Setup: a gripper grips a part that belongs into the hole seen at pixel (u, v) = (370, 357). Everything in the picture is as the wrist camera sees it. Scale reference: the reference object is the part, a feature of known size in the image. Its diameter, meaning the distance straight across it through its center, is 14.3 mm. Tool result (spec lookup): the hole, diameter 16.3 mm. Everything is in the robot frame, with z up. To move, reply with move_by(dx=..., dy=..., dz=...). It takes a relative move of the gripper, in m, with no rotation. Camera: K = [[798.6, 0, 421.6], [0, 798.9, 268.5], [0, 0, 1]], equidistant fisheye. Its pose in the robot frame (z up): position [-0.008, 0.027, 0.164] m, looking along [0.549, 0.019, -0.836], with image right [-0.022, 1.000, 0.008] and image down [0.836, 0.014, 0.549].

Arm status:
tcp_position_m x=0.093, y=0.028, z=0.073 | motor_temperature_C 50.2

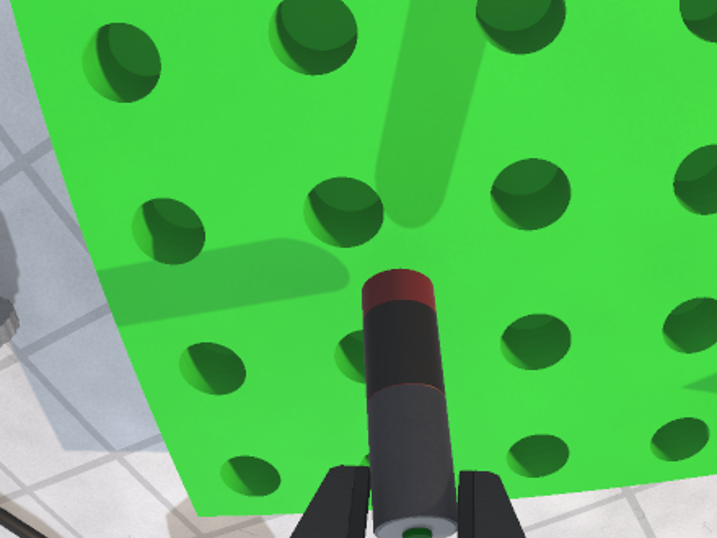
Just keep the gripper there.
move_by(dx=0.000, dy=0.000, dz=0.000)
